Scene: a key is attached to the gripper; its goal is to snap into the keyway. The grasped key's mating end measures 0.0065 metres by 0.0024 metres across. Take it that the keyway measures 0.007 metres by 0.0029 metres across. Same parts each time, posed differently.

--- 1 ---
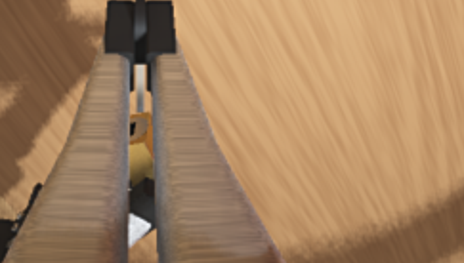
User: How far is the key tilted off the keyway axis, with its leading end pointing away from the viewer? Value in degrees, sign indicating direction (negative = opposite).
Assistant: 14

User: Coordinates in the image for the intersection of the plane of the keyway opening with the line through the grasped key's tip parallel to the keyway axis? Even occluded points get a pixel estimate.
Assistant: (142, 113)

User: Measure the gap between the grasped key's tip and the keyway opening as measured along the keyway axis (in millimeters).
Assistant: 2 mm

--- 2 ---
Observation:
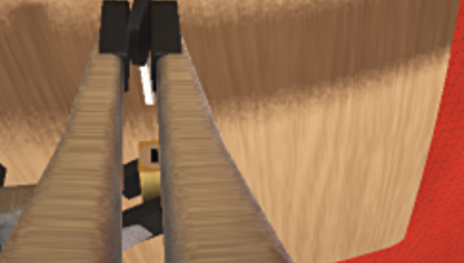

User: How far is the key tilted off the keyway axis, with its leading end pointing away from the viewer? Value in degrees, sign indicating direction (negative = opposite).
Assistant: 6

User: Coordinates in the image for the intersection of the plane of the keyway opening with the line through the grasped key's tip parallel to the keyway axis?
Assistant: (155, 153)

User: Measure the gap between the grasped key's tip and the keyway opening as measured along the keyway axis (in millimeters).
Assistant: 29 mm

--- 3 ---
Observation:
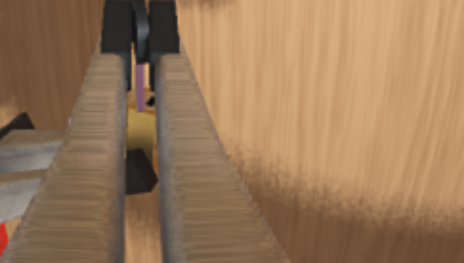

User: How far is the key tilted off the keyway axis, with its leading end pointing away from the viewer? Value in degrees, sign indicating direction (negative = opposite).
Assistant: 12

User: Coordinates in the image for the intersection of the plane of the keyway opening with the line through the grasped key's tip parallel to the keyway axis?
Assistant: (139, 111)

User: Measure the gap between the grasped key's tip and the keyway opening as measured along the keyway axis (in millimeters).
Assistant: 0 mm

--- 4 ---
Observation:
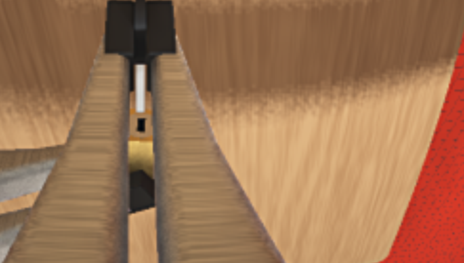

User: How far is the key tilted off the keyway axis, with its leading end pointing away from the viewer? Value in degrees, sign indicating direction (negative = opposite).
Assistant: 0

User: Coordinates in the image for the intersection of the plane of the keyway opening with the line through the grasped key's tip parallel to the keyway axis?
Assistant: (140, 130)

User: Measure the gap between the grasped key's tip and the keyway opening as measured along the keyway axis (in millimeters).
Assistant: 11 mm

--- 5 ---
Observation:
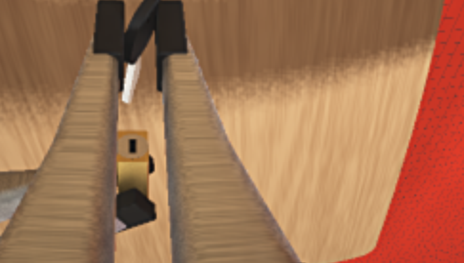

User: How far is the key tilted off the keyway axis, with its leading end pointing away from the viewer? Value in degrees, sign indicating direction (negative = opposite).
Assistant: 8

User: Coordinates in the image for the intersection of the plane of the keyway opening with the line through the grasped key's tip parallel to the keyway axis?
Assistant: (128, 145)

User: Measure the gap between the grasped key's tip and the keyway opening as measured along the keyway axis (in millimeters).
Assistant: 25 mm

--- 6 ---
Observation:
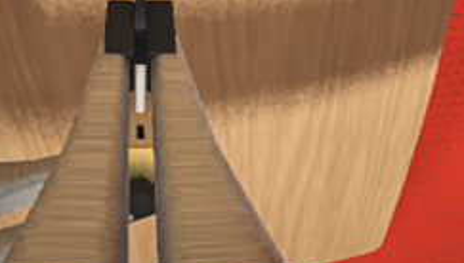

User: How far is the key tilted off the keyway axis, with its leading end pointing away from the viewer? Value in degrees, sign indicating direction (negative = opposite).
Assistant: 0

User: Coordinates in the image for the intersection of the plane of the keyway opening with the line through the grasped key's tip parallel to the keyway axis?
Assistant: (140, 132)

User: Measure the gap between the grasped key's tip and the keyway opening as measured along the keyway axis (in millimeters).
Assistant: 12 mm

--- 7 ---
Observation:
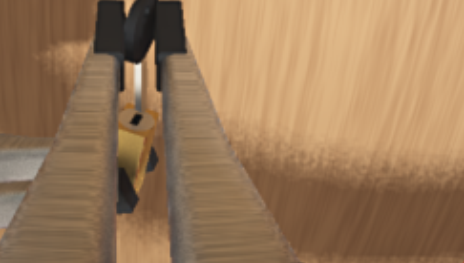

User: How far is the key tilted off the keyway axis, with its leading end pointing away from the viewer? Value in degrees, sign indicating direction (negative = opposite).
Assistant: 11

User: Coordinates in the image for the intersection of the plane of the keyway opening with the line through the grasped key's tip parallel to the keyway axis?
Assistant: (141, 112)

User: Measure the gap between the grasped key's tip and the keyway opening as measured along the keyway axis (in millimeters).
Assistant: 1 mm

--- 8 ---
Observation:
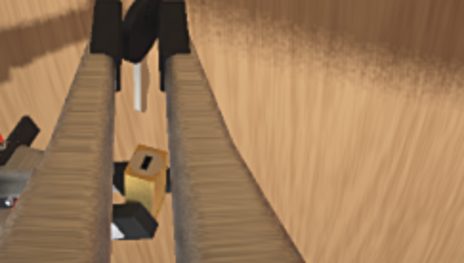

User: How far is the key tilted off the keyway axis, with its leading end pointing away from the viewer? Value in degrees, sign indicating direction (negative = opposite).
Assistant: -1

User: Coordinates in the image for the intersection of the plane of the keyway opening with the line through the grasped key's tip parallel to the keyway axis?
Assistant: (141, 159)

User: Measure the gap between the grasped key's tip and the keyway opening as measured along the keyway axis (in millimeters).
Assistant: 28 mm
